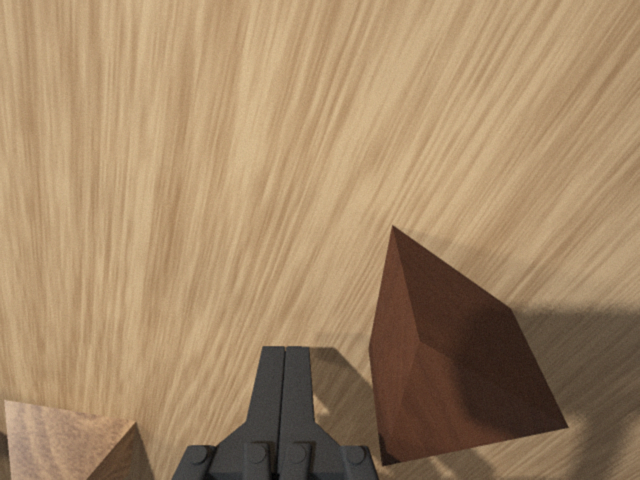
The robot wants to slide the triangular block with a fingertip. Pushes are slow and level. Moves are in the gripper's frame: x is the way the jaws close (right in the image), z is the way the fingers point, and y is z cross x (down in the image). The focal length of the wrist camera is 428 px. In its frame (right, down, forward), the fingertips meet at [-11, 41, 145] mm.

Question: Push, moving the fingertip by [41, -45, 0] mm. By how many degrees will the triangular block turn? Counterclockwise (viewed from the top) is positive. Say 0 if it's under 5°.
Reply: -27

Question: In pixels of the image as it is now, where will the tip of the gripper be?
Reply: [429, 259]

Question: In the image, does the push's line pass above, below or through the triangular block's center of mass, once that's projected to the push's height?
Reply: Above it

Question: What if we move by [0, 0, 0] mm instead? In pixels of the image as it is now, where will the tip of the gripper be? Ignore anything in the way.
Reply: [286, 360]
